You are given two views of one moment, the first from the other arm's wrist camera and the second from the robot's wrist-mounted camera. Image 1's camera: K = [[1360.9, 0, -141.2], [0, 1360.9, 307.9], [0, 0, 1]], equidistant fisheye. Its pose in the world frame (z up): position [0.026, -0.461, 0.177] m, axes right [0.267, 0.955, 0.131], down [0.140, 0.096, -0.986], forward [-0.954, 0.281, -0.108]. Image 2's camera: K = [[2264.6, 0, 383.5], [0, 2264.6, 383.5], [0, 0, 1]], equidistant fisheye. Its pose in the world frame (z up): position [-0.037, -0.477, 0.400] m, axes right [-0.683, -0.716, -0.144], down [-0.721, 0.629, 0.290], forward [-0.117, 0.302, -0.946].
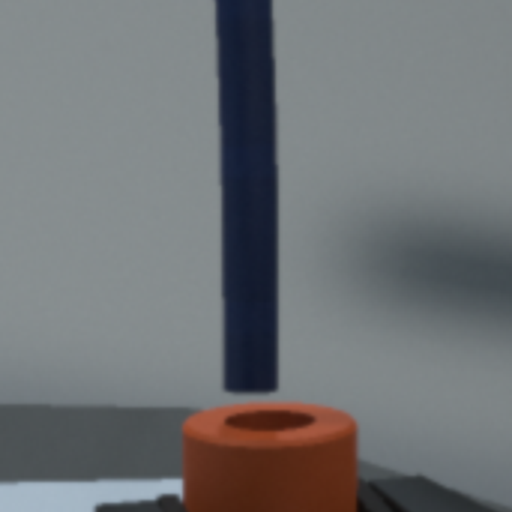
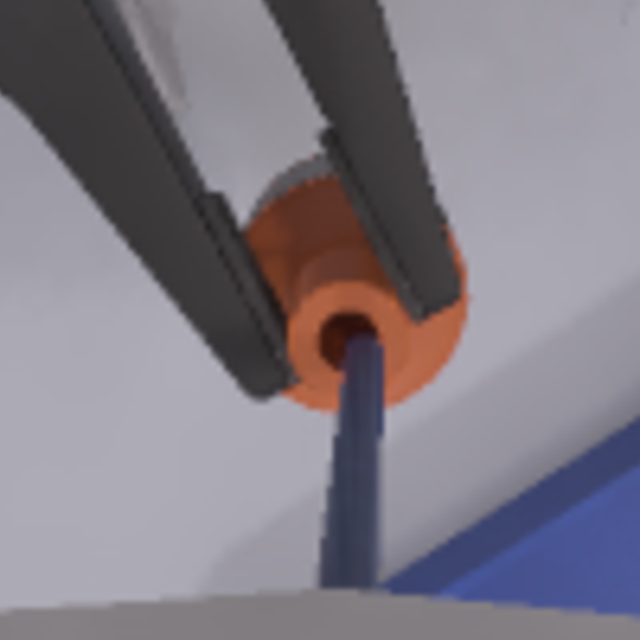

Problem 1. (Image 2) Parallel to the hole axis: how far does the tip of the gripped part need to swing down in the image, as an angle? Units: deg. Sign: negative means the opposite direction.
0
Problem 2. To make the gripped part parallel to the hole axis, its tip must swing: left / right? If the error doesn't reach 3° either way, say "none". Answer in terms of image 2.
none
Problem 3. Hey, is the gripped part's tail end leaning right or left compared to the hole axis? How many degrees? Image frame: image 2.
left, 1°
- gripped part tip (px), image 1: (250, 388)
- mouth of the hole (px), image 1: (269, 420)
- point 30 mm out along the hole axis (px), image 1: (255, 23)
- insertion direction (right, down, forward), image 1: [0.07, 0.99, 0.13]
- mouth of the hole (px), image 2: (348, 341)
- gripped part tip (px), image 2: (364, 354)
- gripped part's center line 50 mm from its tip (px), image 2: (357, 453)
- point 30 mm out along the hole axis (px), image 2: (349, 391)
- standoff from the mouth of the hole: 2.2 mm
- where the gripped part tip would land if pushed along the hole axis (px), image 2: (364, 350)
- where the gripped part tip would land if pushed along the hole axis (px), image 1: (250, 416)
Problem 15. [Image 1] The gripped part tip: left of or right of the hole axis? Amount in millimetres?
left, 1.5 mm
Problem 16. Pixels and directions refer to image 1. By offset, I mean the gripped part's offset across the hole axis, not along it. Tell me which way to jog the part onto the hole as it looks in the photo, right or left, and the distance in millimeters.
Right, 1.5 millimeters
